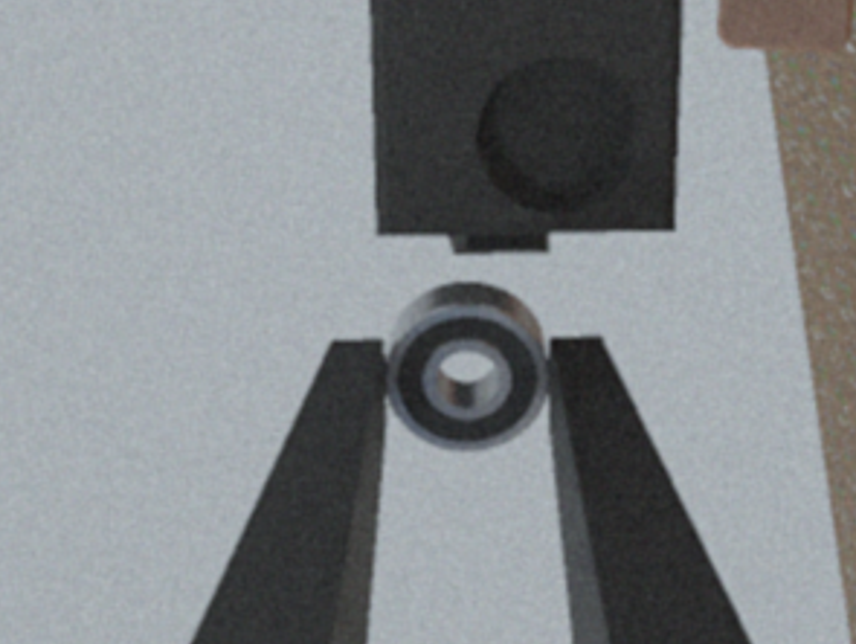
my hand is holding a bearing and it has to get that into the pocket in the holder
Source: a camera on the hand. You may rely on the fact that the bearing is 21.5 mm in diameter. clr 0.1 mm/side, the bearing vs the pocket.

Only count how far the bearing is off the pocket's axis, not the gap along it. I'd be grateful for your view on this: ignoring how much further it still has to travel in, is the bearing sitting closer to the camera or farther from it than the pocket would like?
farther
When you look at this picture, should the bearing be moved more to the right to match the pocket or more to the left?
right
